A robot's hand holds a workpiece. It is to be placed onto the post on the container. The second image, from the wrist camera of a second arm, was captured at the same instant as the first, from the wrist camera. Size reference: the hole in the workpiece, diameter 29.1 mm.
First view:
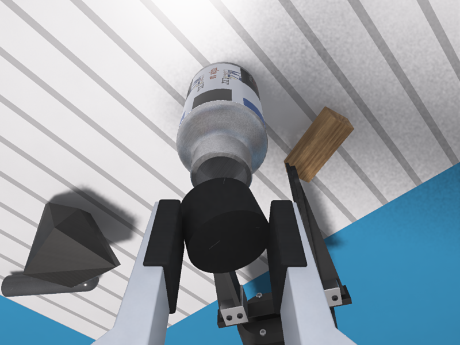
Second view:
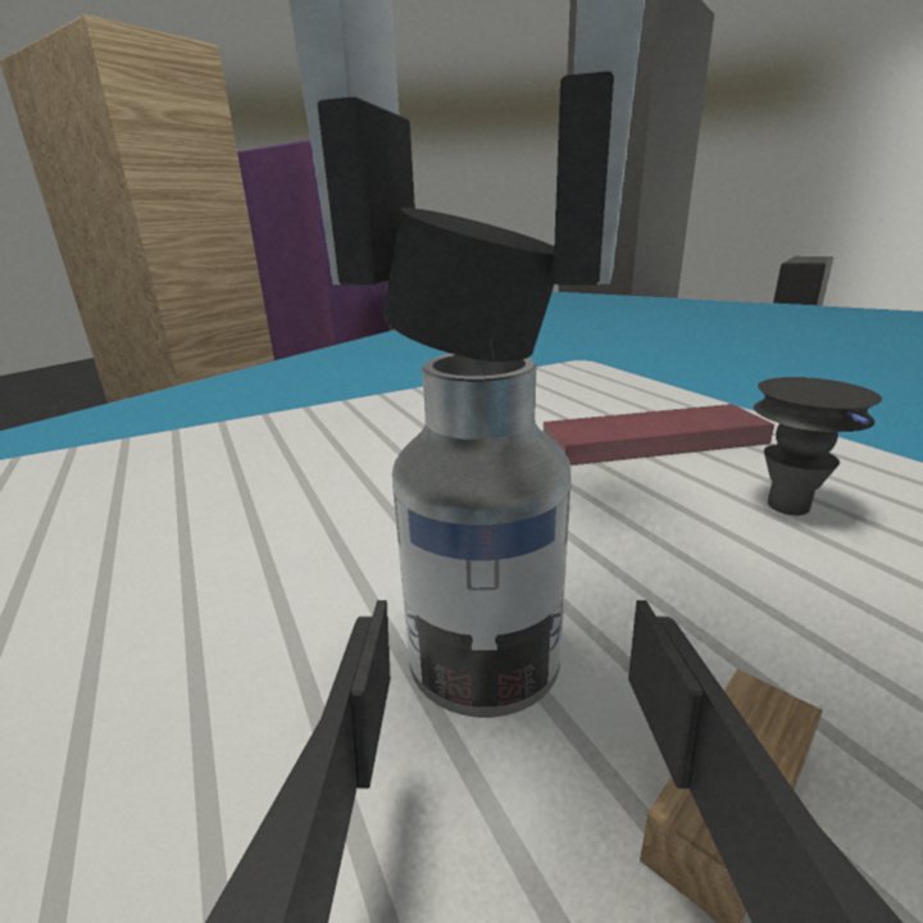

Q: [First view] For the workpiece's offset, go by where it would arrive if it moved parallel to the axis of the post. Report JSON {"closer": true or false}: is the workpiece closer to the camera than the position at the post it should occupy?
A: {"closer": false}

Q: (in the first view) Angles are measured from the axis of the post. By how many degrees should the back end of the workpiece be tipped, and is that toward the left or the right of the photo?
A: 16°, toward the left.

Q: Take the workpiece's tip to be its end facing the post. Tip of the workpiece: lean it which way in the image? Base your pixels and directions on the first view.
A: Right

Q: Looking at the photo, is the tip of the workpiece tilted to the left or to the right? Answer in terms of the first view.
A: To the left.

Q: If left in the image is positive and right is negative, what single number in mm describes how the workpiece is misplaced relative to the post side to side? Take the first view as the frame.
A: +1.5 mm
